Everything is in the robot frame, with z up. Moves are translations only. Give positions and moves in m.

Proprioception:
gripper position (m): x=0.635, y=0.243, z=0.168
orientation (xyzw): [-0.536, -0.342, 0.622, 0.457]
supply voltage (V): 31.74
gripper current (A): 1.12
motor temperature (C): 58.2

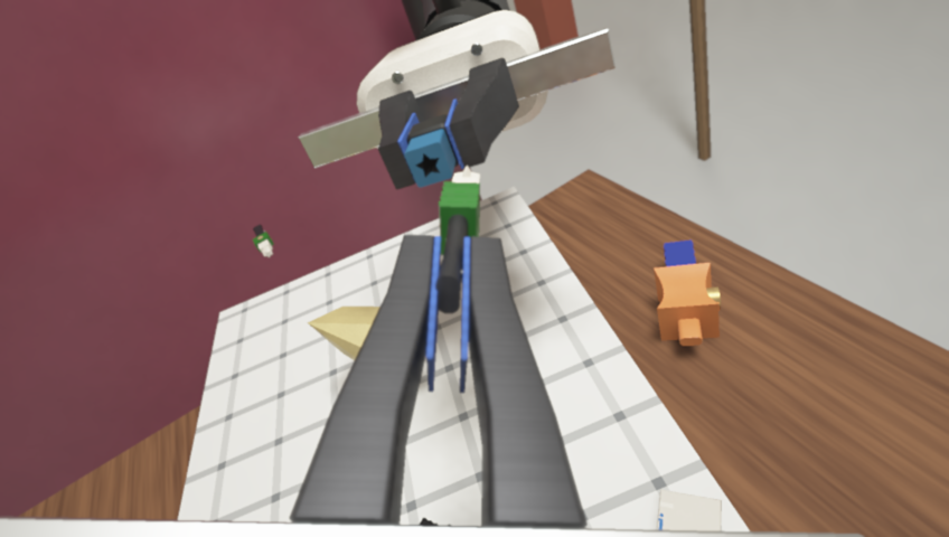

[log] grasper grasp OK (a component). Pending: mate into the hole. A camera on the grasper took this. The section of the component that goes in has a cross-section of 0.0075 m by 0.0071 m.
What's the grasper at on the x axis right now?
0.635 m

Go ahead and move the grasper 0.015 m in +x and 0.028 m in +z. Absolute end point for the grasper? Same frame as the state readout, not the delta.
x=0.650, y=0.243, z=0.196
